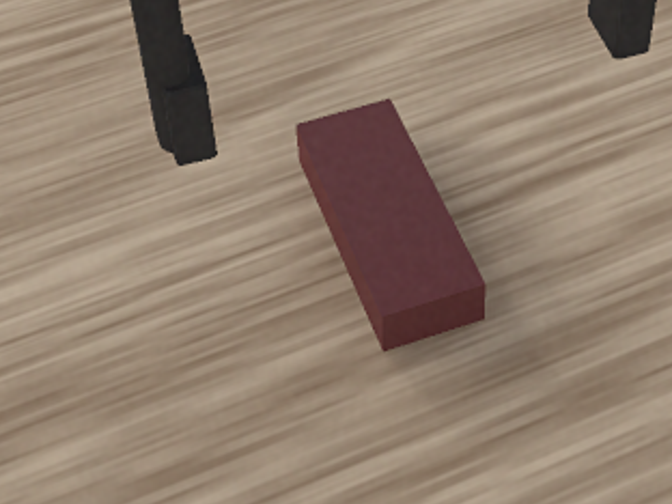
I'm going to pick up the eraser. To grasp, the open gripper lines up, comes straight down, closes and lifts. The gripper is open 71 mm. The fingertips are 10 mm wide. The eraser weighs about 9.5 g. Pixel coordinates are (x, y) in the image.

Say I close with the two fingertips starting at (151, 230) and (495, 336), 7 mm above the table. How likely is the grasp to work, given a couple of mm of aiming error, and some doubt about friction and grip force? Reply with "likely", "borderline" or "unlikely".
borderline
